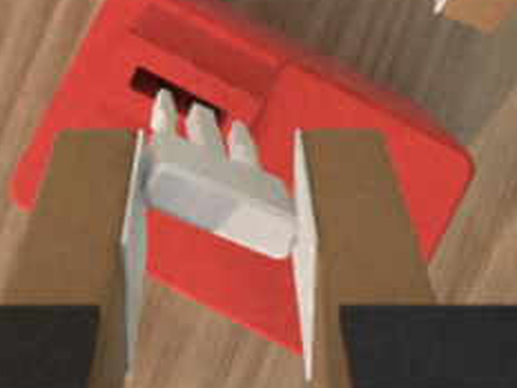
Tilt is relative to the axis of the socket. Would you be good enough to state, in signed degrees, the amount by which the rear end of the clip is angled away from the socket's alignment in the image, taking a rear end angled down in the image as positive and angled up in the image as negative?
+5°
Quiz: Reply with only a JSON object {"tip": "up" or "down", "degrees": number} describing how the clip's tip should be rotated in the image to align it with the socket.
{"tip": "down", "degrees": 5}
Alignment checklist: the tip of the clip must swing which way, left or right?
right
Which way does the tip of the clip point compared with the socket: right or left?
Left
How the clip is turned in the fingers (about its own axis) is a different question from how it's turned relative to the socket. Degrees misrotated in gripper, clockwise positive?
+25°
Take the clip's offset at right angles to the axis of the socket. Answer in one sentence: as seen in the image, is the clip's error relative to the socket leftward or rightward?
Its error is rightward.
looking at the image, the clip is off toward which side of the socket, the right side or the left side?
the right side
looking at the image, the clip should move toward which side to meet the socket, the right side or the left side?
the left side
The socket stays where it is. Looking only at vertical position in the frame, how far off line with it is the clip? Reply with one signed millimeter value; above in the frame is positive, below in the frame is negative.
-2.1 mm
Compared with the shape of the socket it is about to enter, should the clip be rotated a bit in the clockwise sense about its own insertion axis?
Yes
